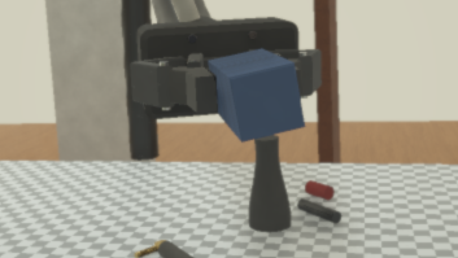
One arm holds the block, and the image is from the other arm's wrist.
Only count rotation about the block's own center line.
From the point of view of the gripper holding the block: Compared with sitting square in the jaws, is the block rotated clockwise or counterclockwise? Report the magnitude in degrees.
9 degrees clockwise

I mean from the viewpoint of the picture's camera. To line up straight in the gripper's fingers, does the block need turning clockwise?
yes

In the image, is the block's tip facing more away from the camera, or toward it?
toward

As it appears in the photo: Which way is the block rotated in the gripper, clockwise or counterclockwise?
counterclockwise

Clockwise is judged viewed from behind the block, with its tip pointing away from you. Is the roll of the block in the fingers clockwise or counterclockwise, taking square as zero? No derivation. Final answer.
clockwise
